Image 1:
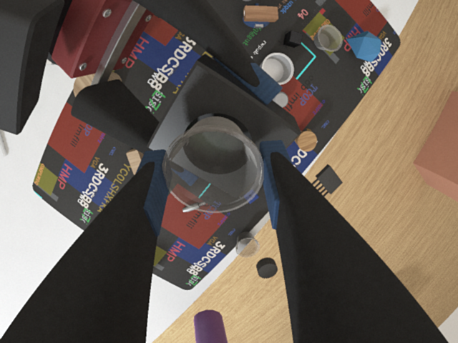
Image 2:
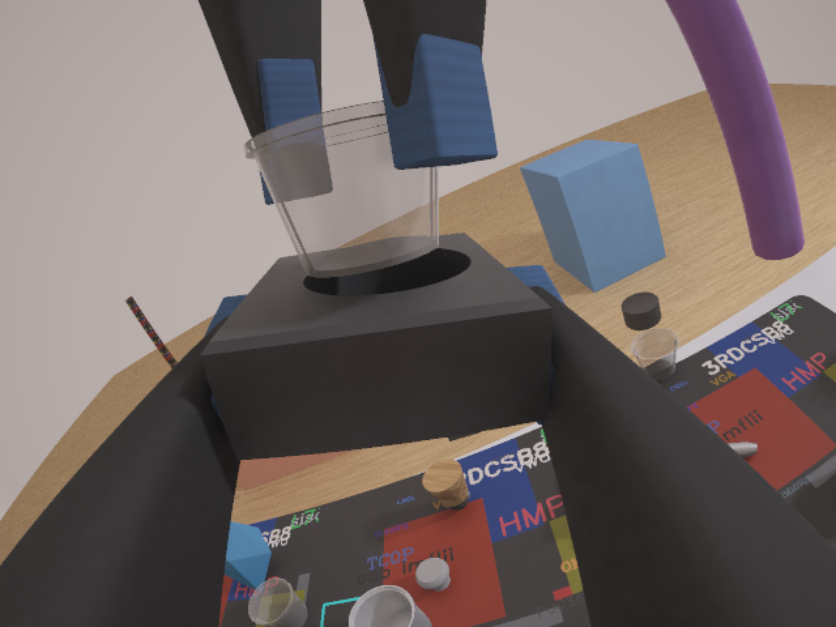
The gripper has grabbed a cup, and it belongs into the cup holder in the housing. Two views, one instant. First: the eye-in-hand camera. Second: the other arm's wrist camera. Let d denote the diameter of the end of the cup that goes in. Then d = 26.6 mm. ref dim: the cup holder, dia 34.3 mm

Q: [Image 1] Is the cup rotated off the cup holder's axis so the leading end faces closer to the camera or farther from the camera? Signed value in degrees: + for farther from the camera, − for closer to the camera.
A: 4
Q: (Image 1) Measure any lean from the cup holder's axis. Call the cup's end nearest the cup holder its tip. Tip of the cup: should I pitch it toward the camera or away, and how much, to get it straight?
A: Toward, 4°
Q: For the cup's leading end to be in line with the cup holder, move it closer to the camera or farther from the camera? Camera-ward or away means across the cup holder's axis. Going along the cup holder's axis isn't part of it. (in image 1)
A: farther
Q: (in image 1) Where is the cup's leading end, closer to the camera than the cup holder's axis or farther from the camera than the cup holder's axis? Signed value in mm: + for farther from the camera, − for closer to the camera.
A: -3.1
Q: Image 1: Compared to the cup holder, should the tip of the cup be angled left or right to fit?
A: Right.
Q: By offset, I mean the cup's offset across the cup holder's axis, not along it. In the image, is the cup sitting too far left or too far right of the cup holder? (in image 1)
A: Left
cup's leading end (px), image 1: (215, 143)
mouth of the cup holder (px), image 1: (217, 145)
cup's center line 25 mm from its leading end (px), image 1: (213, 172)
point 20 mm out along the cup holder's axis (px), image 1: (211, 169)
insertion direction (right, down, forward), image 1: [0.08, -0.60, 0.80]
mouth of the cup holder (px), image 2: (386, 267)
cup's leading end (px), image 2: (372, 256)
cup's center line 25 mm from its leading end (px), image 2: (344, 131)
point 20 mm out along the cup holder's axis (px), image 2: (374, 169)
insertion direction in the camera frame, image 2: [0.11, 0.92, 0.37]
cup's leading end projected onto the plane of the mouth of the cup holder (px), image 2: (374, 271)
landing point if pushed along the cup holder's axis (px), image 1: (216, 139)
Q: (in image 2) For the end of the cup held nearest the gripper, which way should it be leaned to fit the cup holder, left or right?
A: right
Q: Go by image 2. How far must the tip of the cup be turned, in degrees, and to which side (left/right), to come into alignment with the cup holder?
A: 5 degrees, left
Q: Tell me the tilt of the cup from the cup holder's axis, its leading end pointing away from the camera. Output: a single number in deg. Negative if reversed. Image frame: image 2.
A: -2
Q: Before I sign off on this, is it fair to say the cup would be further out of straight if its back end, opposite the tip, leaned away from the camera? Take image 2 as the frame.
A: Yes
